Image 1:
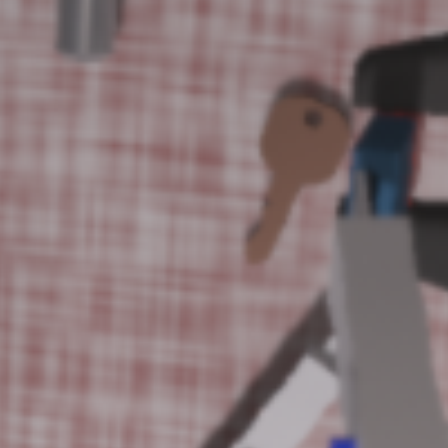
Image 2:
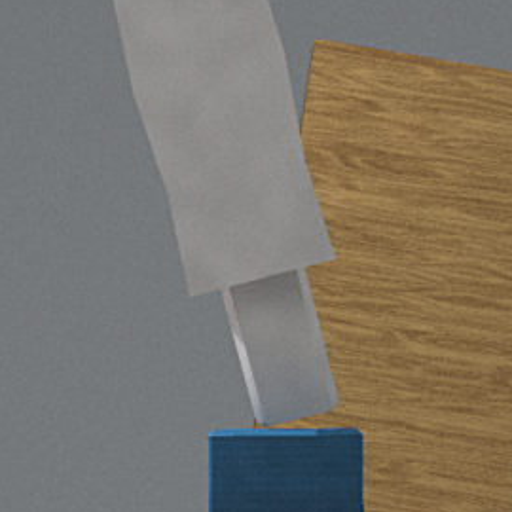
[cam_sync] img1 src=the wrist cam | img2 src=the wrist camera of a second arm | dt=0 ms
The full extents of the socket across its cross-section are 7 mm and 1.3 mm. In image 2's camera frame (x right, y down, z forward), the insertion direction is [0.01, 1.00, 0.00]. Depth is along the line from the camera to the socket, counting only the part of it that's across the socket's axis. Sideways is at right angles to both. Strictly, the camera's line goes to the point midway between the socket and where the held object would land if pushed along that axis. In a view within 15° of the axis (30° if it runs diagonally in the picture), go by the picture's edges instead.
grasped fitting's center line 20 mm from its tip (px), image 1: [375, 309]
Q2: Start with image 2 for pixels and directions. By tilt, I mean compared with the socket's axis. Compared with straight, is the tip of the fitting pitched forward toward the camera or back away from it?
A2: The tip is pitched back away from the camera.
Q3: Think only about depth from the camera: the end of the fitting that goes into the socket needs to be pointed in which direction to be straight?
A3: Toward the camera
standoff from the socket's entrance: 1 mm
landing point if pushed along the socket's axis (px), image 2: [299, 428]
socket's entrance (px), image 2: [284, 429]
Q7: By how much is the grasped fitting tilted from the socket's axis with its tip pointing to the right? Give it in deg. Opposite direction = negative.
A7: 14
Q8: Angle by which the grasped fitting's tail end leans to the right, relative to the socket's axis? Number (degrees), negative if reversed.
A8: -14
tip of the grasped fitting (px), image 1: [357, 191]
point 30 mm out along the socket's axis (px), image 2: [281, 33]
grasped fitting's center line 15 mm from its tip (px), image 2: [250, 230]
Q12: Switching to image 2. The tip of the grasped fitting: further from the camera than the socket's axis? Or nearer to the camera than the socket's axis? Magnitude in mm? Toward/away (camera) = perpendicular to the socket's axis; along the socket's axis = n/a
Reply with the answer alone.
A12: 1 mm further
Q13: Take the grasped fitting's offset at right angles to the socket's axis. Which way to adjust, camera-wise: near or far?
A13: Near.
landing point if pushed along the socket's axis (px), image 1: [359, 188]
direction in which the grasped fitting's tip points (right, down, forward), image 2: [0.24, 0.93, 0.28]
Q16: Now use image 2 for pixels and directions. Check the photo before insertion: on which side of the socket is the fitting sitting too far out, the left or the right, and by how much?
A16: The right, 1 mm
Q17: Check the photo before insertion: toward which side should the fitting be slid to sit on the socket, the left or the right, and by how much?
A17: The left, 1 mm
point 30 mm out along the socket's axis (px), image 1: [315, 311]
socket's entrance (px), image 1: [370, 200]
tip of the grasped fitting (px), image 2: [299, 416]
